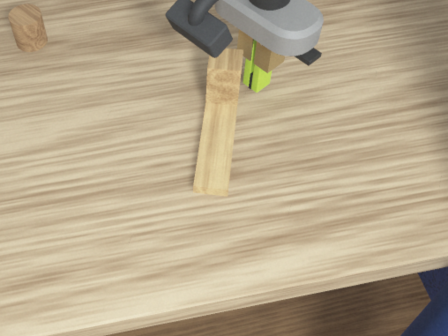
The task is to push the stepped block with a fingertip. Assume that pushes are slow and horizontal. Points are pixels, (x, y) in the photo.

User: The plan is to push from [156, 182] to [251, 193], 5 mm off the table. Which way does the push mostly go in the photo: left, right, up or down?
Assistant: right

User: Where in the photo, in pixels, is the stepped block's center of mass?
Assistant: [220, 106]

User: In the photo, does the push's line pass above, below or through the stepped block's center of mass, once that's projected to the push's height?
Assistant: Below it

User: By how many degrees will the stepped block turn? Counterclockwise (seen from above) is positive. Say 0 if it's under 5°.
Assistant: 34
